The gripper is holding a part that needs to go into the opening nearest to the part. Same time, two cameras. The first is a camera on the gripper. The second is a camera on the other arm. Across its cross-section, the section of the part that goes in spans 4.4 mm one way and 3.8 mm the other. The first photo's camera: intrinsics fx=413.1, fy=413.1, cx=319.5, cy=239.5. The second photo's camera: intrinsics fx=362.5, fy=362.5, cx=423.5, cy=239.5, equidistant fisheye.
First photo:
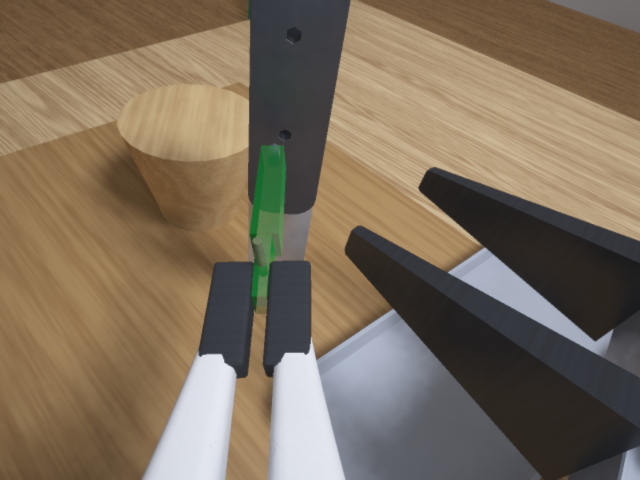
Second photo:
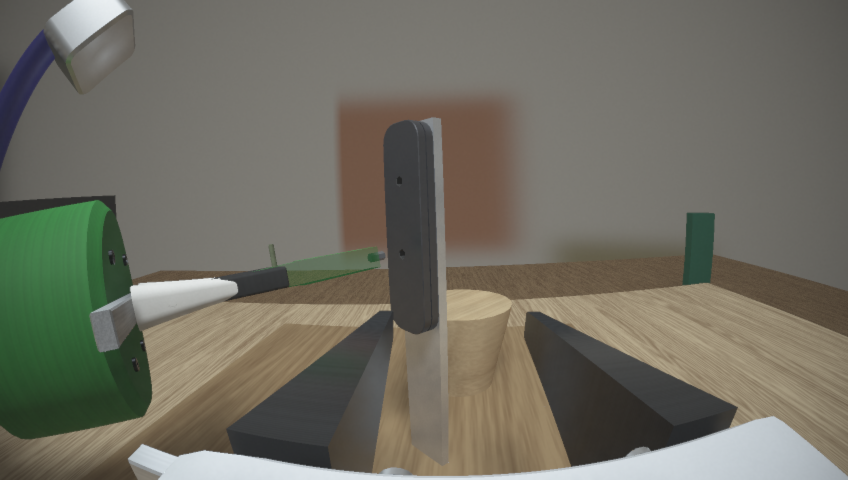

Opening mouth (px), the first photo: (285, 135)
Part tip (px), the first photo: (274, 148)
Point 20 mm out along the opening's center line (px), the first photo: (282, 168)
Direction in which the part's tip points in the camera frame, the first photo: [-0.02, -0.77, 0.64]
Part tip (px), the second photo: (383, 255)
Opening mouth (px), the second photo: (402, 254)
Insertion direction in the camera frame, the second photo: [0.77, -0.10, 0.63]
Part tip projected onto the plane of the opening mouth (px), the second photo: (398, 253)
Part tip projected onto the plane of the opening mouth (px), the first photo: (275, 133)
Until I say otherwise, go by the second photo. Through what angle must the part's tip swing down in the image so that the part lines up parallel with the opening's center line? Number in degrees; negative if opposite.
+3
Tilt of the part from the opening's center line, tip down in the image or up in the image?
Up
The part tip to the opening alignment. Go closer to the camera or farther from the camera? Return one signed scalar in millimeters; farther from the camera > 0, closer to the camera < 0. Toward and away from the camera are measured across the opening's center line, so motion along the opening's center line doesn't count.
-3.3
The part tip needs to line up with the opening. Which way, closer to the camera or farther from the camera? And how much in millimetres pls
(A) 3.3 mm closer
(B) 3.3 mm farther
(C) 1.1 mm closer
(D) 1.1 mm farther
A
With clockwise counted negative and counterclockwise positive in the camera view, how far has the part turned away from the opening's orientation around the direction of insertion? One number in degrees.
+8°
